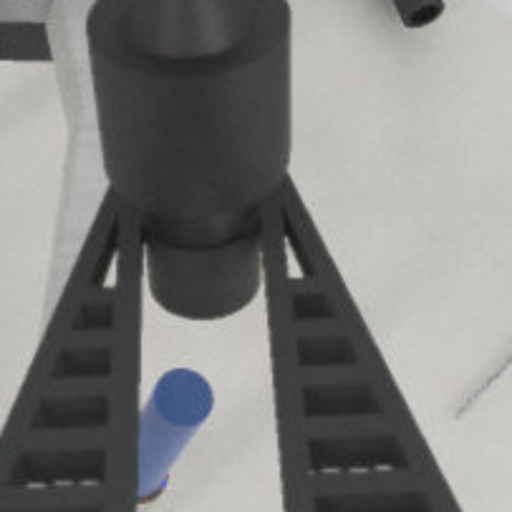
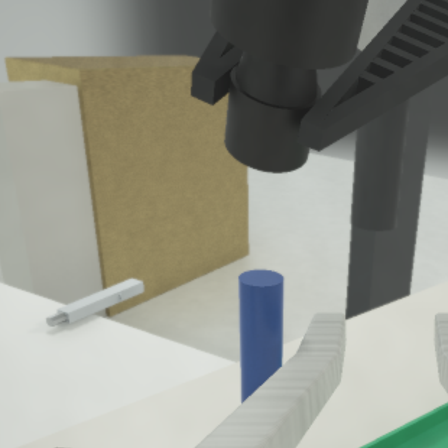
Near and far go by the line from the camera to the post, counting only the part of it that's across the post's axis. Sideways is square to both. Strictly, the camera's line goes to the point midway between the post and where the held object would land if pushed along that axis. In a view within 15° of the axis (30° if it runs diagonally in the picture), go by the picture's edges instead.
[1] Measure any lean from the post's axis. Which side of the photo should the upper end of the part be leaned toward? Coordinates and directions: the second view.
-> The left.
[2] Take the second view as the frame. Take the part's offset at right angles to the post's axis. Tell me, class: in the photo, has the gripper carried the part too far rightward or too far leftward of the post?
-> It has carried it too far rightward.
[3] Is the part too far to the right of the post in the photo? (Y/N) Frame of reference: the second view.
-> Y
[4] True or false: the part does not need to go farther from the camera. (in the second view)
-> False
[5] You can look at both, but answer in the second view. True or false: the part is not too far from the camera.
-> True
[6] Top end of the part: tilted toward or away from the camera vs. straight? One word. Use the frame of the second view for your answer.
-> toward
